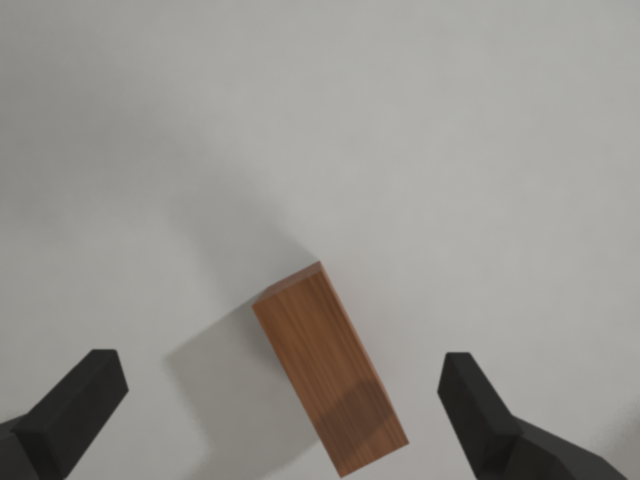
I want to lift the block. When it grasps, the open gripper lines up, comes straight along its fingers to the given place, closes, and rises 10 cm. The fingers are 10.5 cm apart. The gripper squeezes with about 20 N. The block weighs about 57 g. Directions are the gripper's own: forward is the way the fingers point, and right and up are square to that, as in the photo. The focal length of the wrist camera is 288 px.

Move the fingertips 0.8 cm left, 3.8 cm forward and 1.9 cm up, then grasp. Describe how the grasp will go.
It slips out as the fingers close.

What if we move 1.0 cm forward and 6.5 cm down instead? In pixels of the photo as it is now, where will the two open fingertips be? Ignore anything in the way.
(172, 464) and (408, 465)
